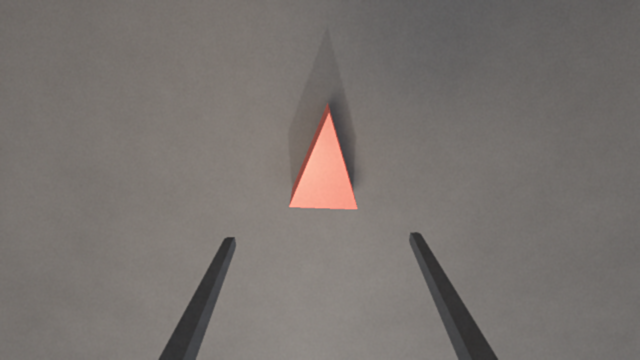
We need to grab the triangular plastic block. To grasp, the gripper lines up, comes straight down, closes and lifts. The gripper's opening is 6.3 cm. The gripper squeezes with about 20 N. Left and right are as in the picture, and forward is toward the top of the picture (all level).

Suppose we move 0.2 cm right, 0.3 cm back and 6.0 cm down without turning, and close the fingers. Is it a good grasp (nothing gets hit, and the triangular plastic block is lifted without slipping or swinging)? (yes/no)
no

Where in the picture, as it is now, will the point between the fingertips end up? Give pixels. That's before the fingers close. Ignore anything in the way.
(324, 174)

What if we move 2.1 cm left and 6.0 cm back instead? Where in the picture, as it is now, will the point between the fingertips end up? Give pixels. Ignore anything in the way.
(276, 345)

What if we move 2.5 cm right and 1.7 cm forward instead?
(397, 197)
